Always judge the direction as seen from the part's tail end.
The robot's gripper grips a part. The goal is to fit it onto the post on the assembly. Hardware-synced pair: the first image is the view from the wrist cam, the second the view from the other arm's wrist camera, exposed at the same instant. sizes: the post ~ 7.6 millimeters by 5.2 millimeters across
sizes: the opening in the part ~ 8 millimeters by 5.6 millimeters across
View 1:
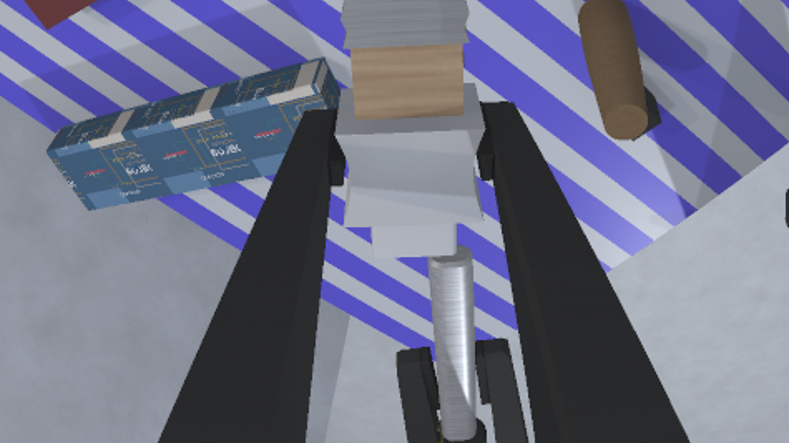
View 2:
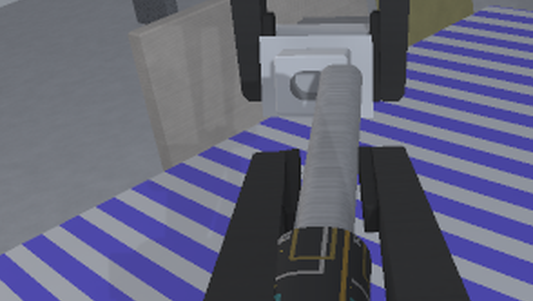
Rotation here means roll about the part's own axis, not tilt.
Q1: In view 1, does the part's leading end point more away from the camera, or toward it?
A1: Away
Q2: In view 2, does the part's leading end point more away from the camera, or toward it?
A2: Toward
